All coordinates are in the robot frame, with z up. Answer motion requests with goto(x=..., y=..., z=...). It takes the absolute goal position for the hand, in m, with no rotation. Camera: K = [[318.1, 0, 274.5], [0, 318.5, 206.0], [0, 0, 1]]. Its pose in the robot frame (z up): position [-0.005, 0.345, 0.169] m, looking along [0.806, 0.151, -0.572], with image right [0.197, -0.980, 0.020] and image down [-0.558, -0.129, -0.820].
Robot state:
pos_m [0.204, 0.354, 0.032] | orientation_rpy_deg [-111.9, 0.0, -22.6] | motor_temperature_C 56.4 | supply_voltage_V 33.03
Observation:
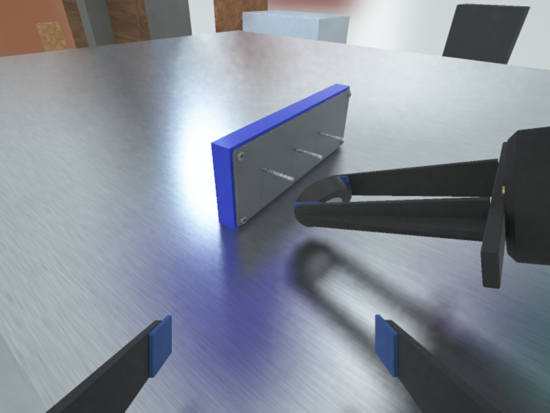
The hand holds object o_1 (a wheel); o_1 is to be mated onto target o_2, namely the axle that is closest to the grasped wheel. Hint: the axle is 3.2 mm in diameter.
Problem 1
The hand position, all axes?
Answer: [0.204, 0.354, 0.032]
